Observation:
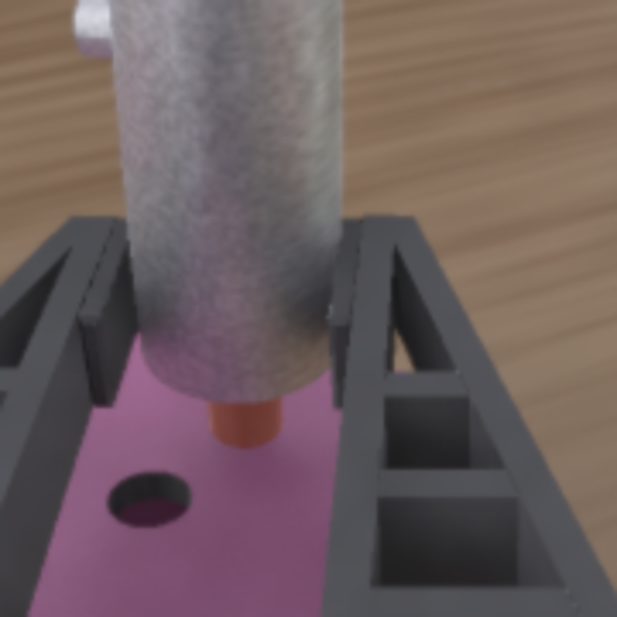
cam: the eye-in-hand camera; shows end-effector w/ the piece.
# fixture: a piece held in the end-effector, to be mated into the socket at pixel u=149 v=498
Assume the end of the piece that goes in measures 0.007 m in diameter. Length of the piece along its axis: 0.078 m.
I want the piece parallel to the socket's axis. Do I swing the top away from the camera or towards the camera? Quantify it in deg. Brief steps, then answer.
Tip at [246, 425]
30 mm back along its center line: [230, 141]
If it were straight, that would be at [222, 136]
The difference has a component of 5.6 px towards the camera
At about 5.52 px/mm, that's 5.6 / 5.52 = 1.0 mm
Its top leans asin(1.0 / 30) = 2° that way, so its tip points away from the camera
Answer: 2° away

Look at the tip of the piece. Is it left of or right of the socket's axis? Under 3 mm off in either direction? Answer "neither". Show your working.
Tip at [246, 425], socket at [149, 498]
Gap along the axis ≈ 2.7 mm
Pushed straight in, it lands at [248, 447]
Its miss has a component of 104.5 px right
Scale that way ≈ 10.76 px/mm
Offset = 104.5 / 10.76 = 9.7 mm
Answer: right

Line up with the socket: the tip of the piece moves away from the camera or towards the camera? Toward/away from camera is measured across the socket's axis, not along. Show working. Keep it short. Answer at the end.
Tip at [246, 425], socket at [149, 498]
Gap along the axis ≈ 2.7 mm
Pushed straight in, it lands at [248, 447]
Its miss has a component of 39.3 px away from the camera
Scale that way ≈ 6.91 px/mm
Offset = 39.3 / 6.91 = 5.7 mm
Answer: towards

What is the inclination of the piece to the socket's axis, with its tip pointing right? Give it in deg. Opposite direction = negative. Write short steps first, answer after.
Tip at [246, 425]
30 mm back along its center line: [230, 141]
If it were straight, that would be at [222, 136]
The difference has a component of 6.7 px right
At about 12.2 px/mm, that's 6.7 / 12.2 = 0.5 mm
Its top leans asin(0.5 / 30) = 1° that way, so its tip points left
Answer: -1
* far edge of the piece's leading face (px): [242, 401]
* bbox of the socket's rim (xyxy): [106, 471, 192, 527]
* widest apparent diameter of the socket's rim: 86 px
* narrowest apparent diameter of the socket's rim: 56 px
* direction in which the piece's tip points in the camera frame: [-0.04, 0.83, 0.55]
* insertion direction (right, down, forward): [-0.01, 0.85, 0.53]
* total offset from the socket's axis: 11.3 mm
